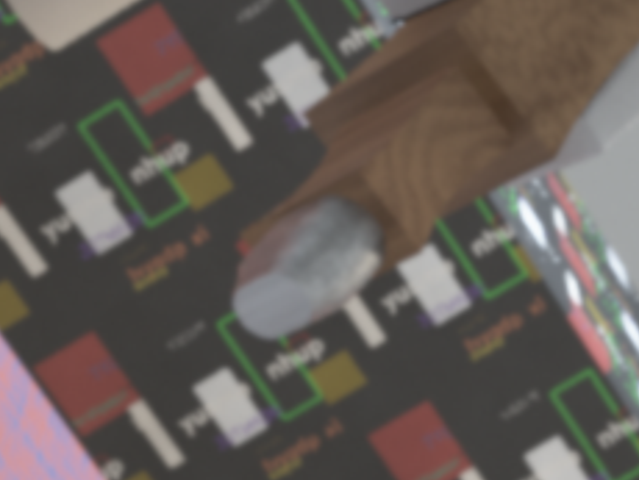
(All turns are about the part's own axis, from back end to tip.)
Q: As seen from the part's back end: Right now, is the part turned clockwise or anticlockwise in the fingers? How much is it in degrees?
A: 5° clockwise
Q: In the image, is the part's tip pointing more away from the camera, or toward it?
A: Toward
